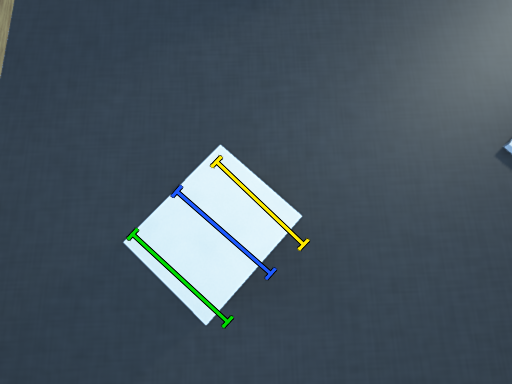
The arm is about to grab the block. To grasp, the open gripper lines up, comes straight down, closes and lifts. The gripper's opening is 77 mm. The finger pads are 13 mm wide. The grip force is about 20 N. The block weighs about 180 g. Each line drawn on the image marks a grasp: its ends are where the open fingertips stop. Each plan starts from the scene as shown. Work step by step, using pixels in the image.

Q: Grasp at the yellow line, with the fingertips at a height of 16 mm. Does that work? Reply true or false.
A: Open fingertips: (216, 161) and (303, 244)
Way in: clear.
The fingers overlap it by 35 mm from their tips.
Width at the pads: 57 mm
Once gripped, the pads press on it head-on.
Weight: about 180 g
Center of mass: (219, 233), 33 mm horizontally from the middle of where it's gripped
The pads can hold that.
Answer: true

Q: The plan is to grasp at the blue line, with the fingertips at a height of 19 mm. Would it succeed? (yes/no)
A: Open fingertips: (176, 191) and (270, 273)
Way in: clear.
The fingers overlap it by 31 mm from their tips.
Width at the pads: 57 mm
Once gripped, the pads press on it head-on.
Weight: about 180 g
Center of mass: (219, 233), 2 mm horizontally from the middle of where it's gripped
The pads can hold that.
Answer: yes
